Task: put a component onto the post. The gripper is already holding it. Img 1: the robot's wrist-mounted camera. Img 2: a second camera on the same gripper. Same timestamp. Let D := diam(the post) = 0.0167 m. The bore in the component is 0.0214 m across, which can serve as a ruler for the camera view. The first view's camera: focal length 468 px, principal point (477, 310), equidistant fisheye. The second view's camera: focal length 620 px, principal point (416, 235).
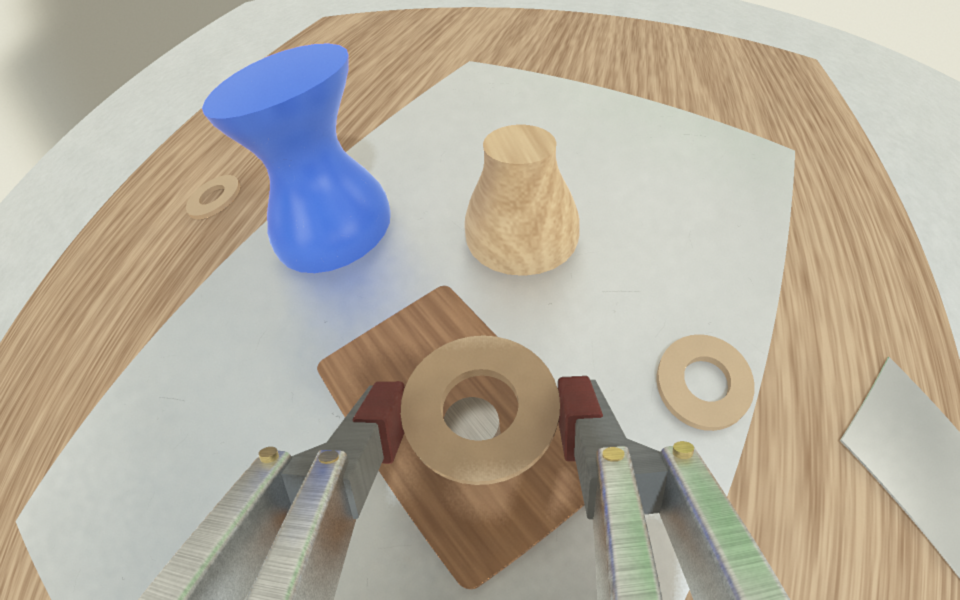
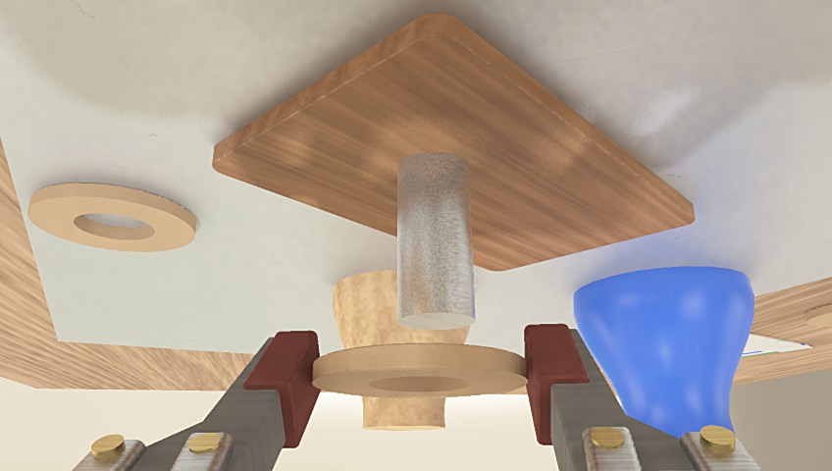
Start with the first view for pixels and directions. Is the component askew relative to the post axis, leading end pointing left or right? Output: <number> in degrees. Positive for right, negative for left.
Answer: 0
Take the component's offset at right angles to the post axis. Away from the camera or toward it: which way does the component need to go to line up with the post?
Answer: away
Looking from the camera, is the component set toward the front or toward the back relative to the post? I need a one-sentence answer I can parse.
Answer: It is set toward the front.
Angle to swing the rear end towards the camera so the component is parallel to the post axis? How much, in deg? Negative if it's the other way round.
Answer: -1
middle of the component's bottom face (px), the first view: (480, 409)
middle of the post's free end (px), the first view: (470, 421)
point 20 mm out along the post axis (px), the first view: (463, 392)
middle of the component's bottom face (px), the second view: (419, 364)
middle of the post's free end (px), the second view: (436, 321)
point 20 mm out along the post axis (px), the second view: (438, 419)
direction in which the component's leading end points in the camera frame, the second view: [-0.01, -0.93, 0.37]
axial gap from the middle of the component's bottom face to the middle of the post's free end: 9.0 mm
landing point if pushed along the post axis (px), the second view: (419, 322)
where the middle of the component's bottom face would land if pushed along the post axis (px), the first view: (483, 421)
